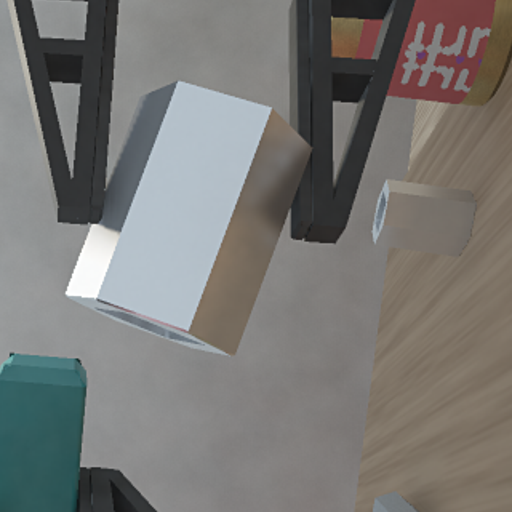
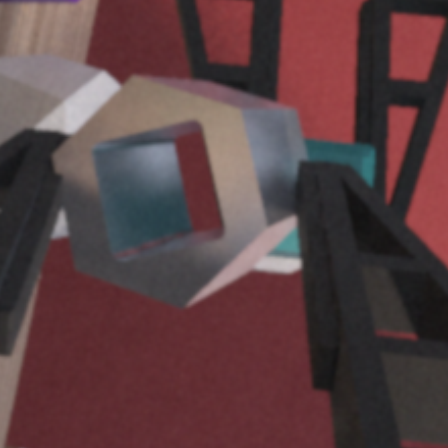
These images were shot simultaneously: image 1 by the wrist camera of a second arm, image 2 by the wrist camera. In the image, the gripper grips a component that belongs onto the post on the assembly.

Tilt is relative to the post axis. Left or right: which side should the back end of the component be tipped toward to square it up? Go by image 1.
Left
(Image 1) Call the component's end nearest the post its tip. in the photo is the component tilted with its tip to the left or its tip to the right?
left
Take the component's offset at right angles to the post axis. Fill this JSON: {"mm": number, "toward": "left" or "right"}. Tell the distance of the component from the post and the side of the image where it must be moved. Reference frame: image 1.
{"mm": 14, "toward": "left"}
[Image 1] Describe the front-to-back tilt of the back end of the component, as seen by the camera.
Leaning away from the camera
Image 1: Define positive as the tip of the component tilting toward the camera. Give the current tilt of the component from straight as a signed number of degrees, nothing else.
12
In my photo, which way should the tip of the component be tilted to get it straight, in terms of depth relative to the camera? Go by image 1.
Away from the camera
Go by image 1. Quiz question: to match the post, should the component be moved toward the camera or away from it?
Toward it
